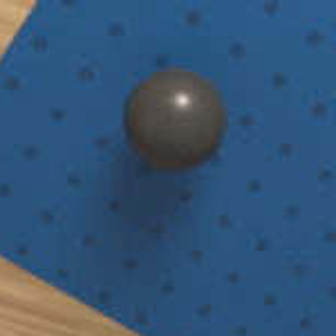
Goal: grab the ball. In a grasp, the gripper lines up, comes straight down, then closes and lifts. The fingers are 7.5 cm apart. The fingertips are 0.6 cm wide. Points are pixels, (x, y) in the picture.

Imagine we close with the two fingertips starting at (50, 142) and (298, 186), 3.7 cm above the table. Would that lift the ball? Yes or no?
No
